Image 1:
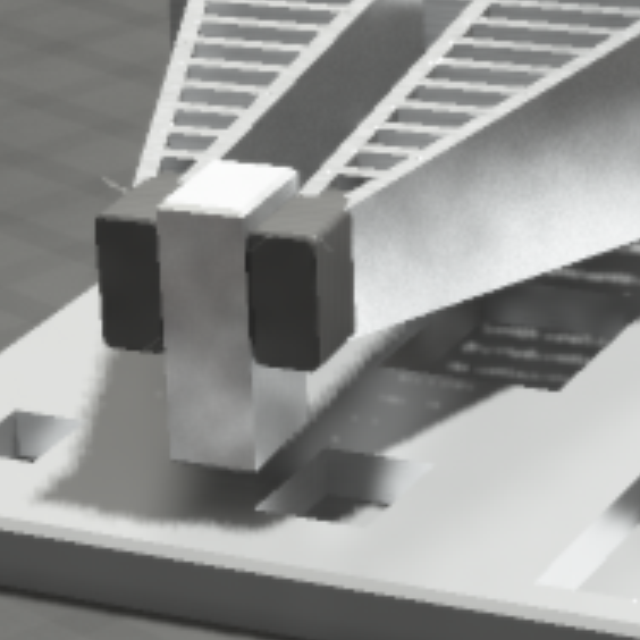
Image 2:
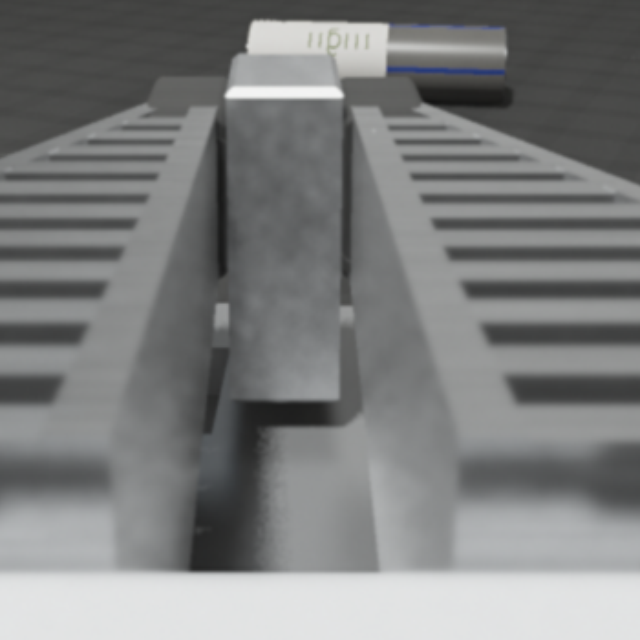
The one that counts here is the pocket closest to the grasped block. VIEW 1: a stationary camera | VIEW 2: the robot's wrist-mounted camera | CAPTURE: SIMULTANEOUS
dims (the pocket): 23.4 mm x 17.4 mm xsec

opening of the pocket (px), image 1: (344, 486)
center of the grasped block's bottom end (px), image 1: (240, 445)
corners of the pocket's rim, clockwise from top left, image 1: (253, 509), (325, 447), (434, 464), (365, 527)
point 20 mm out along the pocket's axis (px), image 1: (339, 355)
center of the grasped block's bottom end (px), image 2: (284, 368)
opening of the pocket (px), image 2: (155, 386)
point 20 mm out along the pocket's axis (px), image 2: (151, 242)
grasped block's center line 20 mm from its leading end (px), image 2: (284, 222)
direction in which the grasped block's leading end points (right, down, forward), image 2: [0.00, 0.96, 0.26]
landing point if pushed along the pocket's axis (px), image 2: (284, 393)
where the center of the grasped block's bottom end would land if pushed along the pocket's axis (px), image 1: (241, 467)
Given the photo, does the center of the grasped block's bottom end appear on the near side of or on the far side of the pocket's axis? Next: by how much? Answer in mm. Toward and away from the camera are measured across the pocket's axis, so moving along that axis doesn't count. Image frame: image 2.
near side, 3.0 mm
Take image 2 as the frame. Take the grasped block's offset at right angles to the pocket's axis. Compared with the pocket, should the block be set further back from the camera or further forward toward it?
Further back
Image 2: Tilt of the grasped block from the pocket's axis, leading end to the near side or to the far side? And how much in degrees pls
0.0°
